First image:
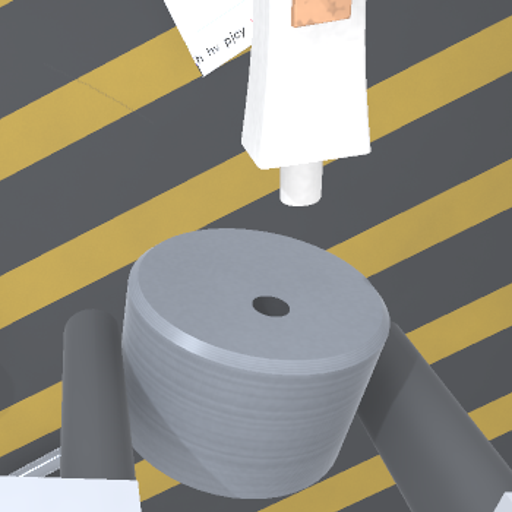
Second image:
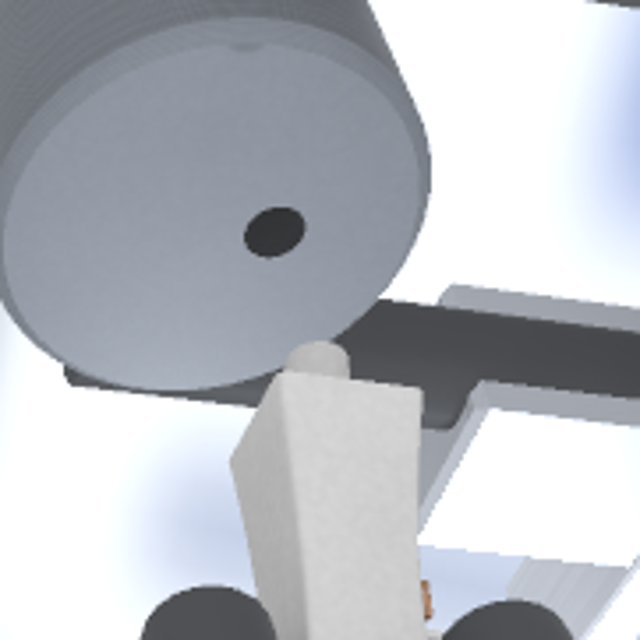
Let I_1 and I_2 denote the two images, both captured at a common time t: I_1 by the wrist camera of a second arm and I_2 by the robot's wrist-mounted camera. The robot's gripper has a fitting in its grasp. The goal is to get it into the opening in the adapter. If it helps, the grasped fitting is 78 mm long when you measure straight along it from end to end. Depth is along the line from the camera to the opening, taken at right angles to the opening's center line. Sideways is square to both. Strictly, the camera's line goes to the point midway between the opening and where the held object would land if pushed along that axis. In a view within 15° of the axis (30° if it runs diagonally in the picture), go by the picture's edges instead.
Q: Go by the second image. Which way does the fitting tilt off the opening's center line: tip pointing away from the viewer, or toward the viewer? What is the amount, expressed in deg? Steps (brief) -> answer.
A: Tip at (316, 360)
20 mm back along its center line: (337, 591)
If it were straight, that would be at (380, 559)
The difference has a component of 23.2 px away from the viewer
At about 9.14 px/mm, that's 23.2 / 9.14 = 2.5 mm
Its tail end leans asin(2.5 / 20) = 7° that way, so its tip points toward the viewer
Answer: toward, 7°

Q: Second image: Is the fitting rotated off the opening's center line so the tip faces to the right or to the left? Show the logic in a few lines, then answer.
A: Tip at (316, 360)
20 mm back along its center line: (337, 591)
If it were straight, that would be at (380, 559)
The difference has a component of 51.5 px to the left
At about 15.26 px/mm, that's 51.5 / 15.26 = 3.4 mm
Its tail end leans asin(3.4 / 20) = 10° that way, so its tip points to the right
Answer: right

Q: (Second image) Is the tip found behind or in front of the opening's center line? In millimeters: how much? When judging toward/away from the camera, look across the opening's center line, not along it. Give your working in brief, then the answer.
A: The second image: tip at (316, 360), opening at (274, 232)
The first image: tip at (300, 198), opening at (270, 306)
Let g be the gap along the axis, d the offset away from the second image's camera, and s the offset to the right in the second image
s ≈ 0.0 mm
In the second image it looks 9.9 mm out along the axis: 0.64 g + 0.77 d = 9.9
In the first image it looks 13.2 mm out along the axis: 0.85 g - 0.42 d - 0.32 s = 13.2
Solving: g = 15.5 mm, d = 0.0 mm
Answer: 0.0 mm
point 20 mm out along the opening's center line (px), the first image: (309, 163)
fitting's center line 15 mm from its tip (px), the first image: (304, 66)
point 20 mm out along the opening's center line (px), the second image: (329, 400)
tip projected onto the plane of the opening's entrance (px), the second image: (274, 232)
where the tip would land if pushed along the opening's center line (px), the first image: (270, 306)
